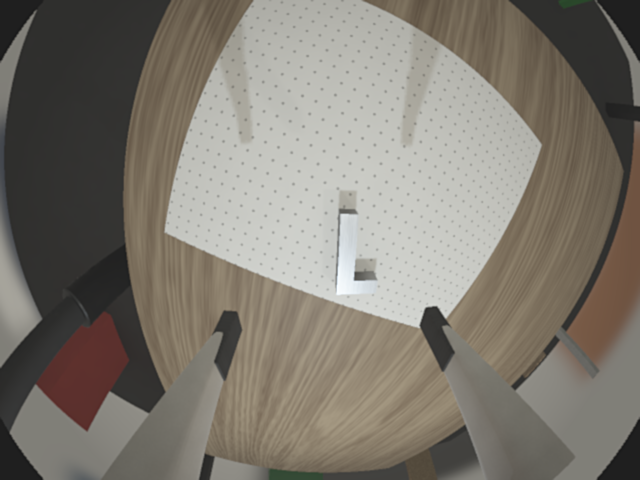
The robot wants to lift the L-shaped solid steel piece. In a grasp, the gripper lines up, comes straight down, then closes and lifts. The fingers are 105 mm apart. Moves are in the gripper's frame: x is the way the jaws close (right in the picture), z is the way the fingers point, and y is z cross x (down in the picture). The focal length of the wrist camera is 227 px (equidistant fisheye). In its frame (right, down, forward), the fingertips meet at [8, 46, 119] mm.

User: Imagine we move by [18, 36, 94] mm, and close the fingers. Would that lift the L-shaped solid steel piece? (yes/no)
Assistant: yes

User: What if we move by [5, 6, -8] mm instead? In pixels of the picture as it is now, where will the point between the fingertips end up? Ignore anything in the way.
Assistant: [343, 340]
